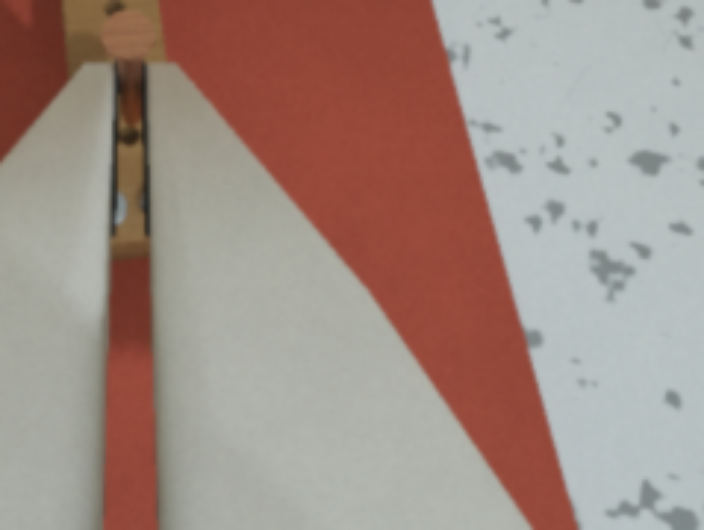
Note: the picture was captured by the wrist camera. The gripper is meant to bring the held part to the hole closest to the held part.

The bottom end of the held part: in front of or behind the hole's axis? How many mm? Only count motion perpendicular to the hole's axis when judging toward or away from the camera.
In front, 0.4 mm
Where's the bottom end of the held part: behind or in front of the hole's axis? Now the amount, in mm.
In front, 0.4 mm
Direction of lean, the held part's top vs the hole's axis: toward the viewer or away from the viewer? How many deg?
Away, 1.1 degrees
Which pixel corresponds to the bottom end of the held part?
(132, 126)
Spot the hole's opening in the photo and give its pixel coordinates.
(129, 134)
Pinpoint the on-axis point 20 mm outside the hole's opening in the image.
(128, 86)
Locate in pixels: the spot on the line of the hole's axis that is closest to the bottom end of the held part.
(129, 124)
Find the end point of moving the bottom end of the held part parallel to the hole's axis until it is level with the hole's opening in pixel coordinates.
(132, 136)
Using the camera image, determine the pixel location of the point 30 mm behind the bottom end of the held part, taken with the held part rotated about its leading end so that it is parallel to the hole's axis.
(132, 45)
